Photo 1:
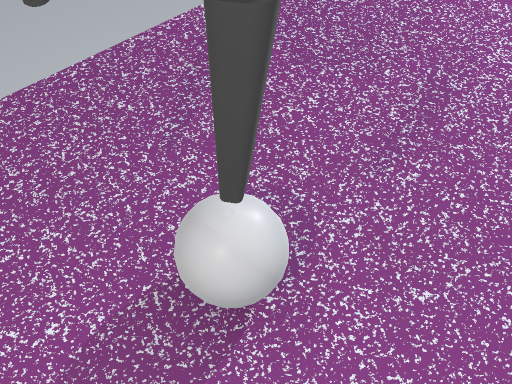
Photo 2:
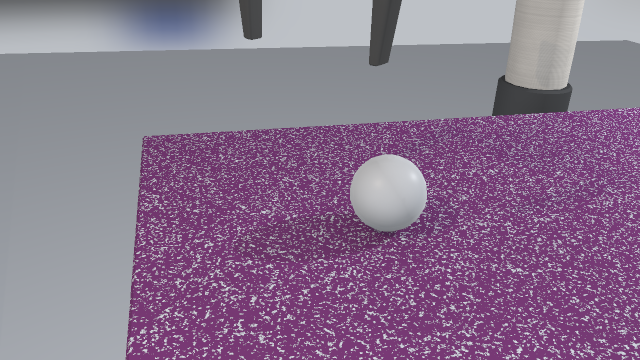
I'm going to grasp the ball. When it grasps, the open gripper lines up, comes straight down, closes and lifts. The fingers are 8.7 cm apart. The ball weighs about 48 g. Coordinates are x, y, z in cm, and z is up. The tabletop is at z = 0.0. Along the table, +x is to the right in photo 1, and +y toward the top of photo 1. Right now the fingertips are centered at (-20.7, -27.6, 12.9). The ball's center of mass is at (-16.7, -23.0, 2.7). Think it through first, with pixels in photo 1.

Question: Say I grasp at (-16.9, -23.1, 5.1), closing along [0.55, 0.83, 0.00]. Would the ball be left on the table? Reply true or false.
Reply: Open fingertips: (160, 288) and (277, 158)
Their height above the table: 5.1 cm
Way in: clear.
The fingers overlap it by 0.2 cm from their tips.
They meet a corner or a slope.
That's too steep for friction to hold.
Answer: true
